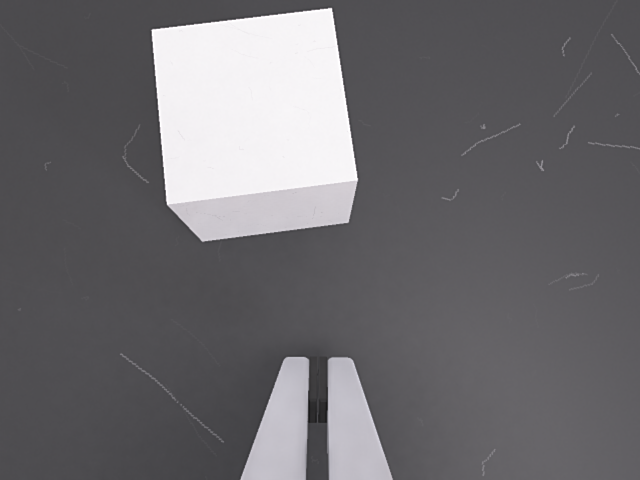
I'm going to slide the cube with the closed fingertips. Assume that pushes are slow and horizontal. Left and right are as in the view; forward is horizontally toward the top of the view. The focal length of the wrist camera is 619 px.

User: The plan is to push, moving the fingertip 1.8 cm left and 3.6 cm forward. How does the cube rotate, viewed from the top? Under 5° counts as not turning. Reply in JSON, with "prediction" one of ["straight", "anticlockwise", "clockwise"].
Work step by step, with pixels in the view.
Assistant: The push goes from (318, 366) to (236, 202).
In the view, it goes mostly up.
The center of mass is at (260, 136). Projected to the push's height, it's at (262, 142).
The push's line passes left of the center of mass.
Pushing up, left of the center of mass, turns it clockwise.
Answer: {"prediction": "clockwise"}
